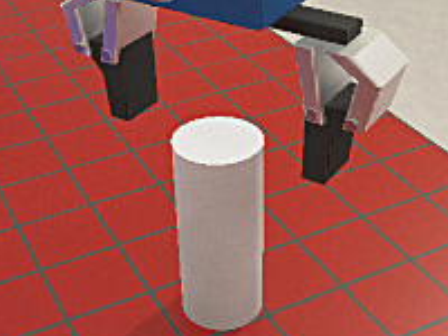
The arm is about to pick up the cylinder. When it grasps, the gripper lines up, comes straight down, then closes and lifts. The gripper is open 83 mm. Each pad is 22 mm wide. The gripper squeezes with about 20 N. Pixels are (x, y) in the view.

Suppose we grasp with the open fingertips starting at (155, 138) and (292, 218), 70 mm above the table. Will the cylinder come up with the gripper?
Yes.
